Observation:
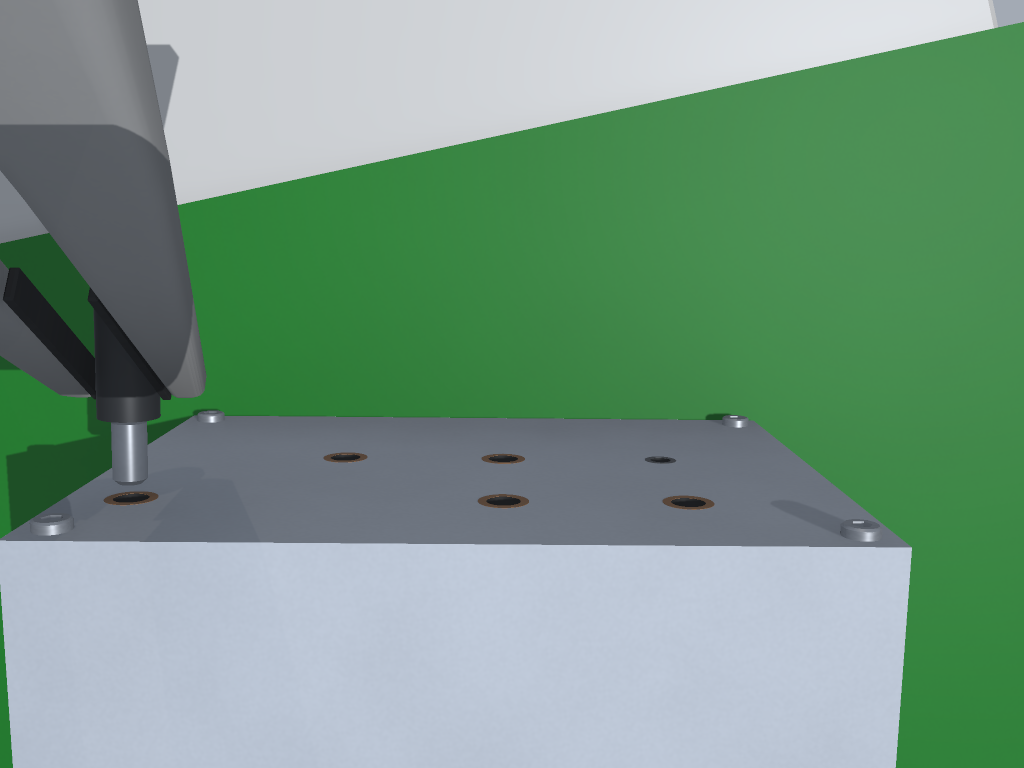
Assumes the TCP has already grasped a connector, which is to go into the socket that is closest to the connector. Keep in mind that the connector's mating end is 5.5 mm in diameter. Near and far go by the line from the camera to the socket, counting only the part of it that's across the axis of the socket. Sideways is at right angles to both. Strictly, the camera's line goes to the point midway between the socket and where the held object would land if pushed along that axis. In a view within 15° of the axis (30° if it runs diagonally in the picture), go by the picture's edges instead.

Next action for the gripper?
It's lined up and straight, so slide it straight in.

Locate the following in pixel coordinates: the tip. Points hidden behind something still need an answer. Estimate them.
(130, 482)

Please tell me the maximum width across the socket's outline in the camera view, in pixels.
37 px

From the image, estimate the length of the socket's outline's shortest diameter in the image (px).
9 px

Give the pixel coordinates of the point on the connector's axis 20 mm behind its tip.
(127, 362)

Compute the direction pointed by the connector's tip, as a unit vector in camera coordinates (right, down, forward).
[-0.03, 0.99, 0.16]

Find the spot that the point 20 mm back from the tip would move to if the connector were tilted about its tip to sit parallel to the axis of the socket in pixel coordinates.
(124, 362)

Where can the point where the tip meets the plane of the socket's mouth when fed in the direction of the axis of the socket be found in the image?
(131, 498)
